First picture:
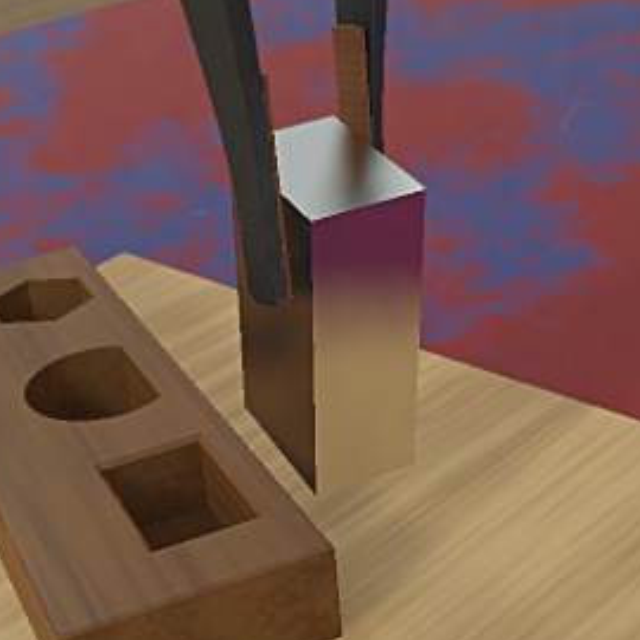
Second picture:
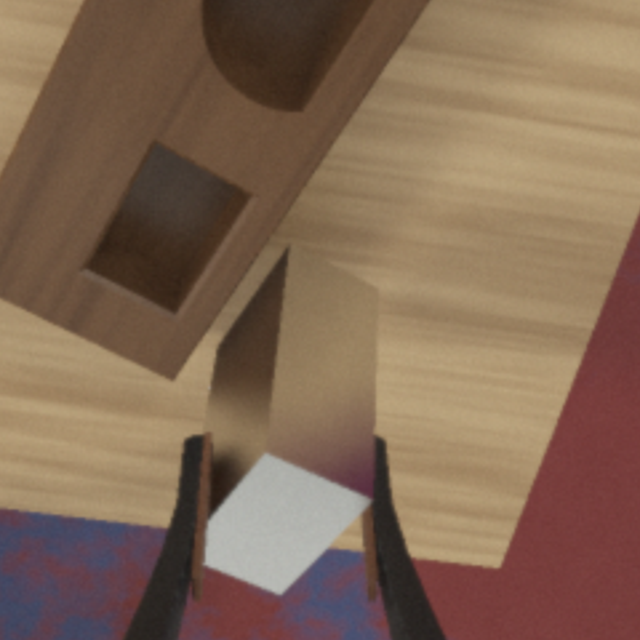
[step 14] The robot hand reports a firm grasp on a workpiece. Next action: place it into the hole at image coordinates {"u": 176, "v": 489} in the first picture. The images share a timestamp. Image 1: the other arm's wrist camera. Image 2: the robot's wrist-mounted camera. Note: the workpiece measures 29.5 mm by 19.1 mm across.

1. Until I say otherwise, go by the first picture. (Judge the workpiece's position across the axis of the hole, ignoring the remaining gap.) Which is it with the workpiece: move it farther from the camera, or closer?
Move it closer to the camera, 8 mm.
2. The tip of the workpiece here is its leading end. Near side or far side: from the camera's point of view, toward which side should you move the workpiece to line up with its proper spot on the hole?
Near side
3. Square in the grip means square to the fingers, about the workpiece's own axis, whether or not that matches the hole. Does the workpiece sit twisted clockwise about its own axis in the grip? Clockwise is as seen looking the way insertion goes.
Yes
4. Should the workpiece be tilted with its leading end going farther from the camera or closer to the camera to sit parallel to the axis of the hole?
Closer
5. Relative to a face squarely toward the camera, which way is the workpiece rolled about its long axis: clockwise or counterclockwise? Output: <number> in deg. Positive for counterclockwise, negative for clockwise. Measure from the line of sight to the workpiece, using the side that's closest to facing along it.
27
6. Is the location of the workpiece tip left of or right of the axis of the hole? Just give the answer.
Right
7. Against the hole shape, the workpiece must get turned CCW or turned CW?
CW
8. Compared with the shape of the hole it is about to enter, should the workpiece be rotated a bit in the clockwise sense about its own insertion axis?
Yes
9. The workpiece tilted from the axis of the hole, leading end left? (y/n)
Yes
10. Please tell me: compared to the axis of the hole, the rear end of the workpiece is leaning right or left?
Right
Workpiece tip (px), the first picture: (326, 434)
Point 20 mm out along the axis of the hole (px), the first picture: (160, 391)
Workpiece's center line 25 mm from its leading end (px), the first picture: (325, 317)
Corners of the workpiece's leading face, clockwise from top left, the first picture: (244, 406), (335, 378), (414, 463), (316, 496)
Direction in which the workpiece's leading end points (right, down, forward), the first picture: [0.07, 0.75, 0.65]
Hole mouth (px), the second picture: (166, 236)
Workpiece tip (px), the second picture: (295, 318)
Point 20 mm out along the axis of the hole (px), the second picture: (155, 293)
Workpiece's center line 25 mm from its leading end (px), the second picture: (286, 408)
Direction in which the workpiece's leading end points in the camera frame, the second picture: [0.07, -0.72, 0.69]
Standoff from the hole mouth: 2 mm
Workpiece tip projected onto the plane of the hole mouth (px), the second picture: (295, 311)
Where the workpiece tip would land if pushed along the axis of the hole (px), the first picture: (327, 445)
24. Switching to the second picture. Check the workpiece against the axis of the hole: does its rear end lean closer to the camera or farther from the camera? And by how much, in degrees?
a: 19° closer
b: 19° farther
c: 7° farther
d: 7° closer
c
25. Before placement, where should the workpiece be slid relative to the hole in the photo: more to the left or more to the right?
It should be slid more to the left.
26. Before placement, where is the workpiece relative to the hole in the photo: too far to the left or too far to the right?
It's too far to the right.
